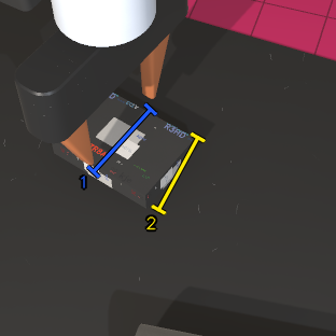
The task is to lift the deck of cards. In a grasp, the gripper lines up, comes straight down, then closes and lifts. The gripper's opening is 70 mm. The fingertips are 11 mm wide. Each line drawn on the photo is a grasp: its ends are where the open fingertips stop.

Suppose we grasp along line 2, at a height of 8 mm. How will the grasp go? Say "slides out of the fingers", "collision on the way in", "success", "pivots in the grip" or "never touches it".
slides out of the fingers
